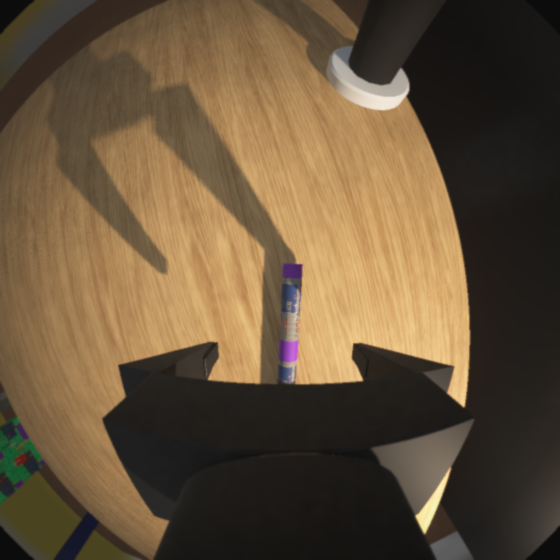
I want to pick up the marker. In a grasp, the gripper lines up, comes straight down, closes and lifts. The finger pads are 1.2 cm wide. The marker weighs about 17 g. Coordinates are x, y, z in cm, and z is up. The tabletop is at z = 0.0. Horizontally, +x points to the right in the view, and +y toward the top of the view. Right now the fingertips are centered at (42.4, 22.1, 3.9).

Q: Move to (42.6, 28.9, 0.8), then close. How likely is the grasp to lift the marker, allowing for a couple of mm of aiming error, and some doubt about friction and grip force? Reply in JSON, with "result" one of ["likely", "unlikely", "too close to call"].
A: {"result": "too close to call"}

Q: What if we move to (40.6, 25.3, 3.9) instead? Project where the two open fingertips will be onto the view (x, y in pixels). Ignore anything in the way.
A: (192, 306) and (330, 308)

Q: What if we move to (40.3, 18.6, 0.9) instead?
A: (208, 371) and (316, 375)
